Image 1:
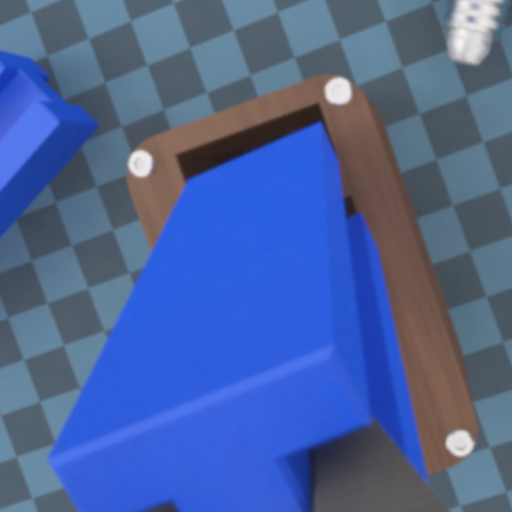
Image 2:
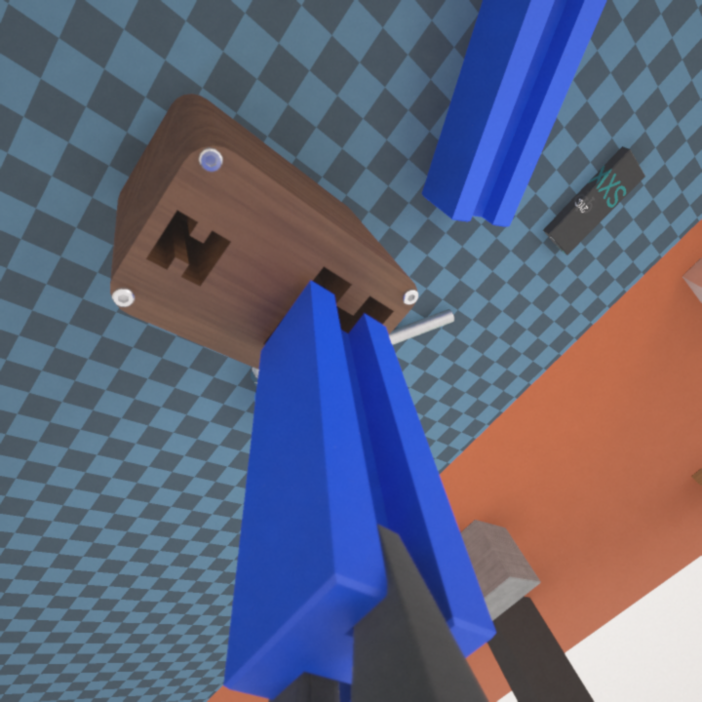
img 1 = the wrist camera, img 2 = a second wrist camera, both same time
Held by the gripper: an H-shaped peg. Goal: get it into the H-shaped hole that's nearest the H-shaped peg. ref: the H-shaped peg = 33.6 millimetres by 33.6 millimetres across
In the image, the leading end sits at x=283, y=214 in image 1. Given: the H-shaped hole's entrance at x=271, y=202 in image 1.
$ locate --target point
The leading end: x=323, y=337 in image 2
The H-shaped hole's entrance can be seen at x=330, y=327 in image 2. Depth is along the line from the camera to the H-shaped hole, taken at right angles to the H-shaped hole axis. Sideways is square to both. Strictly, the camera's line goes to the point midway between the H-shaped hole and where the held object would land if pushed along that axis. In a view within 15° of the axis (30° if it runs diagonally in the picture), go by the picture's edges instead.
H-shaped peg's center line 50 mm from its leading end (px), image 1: x=276, y=295
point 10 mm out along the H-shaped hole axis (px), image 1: x=264, y=204
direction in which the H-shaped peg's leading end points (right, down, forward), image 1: [0.01, -0.31, 0.95]
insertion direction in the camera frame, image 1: [0.14, -0.08, 0.99]
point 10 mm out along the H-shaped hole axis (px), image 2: x=338, y=341
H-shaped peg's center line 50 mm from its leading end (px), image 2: x=332, y=419
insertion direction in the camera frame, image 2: [-0.32, -0.59, 0.74]
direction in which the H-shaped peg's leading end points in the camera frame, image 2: [-0.10, -0.50, 0.86]
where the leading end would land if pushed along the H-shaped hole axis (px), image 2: x=318, y=328
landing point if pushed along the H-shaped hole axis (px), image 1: x=287, y=212

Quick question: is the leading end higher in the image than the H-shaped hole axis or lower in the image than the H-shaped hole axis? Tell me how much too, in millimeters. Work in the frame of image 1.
lower, 3 mm

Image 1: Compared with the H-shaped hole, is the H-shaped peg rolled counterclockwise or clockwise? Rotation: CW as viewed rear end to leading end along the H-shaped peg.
counterclockwise

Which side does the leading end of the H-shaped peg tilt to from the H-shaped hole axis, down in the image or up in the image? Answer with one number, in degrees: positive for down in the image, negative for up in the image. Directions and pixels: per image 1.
-13

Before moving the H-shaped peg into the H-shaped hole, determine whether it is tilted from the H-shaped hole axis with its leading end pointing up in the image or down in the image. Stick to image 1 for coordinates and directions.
up

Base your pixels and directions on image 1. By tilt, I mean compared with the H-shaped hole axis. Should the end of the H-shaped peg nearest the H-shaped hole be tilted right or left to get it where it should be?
right

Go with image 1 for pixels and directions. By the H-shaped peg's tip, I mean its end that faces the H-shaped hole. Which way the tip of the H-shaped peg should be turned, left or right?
It should be turned to the right.

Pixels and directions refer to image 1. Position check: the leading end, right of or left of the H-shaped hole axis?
right

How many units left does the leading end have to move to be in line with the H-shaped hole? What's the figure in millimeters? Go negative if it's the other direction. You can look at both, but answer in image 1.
4

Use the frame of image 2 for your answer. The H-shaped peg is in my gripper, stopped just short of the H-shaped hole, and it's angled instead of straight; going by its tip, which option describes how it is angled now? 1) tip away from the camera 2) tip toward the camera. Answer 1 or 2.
1

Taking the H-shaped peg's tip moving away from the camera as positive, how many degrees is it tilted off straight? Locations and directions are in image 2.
12°
